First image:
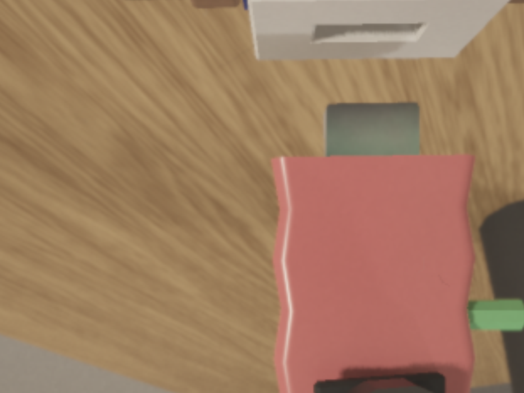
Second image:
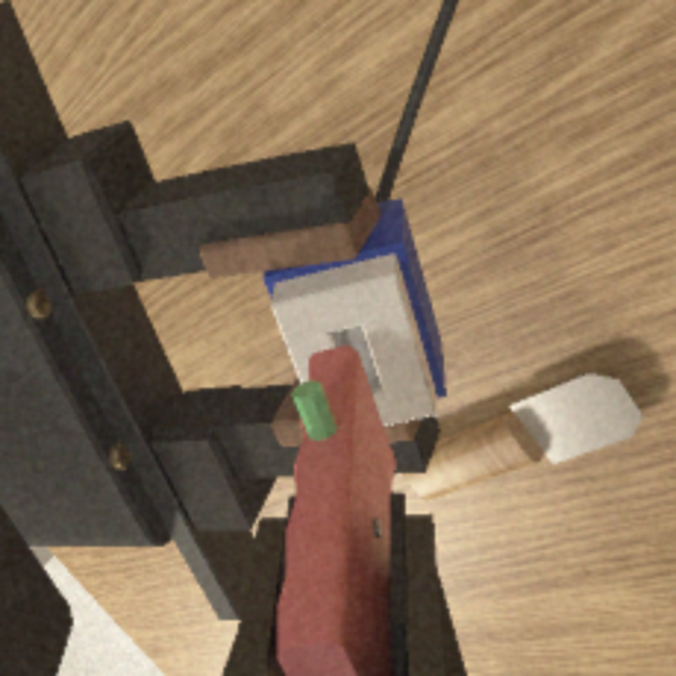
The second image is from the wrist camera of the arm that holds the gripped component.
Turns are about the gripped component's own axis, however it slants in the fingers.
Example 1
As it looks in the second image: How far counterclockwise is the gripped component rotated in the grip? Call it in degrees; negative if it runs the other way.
13
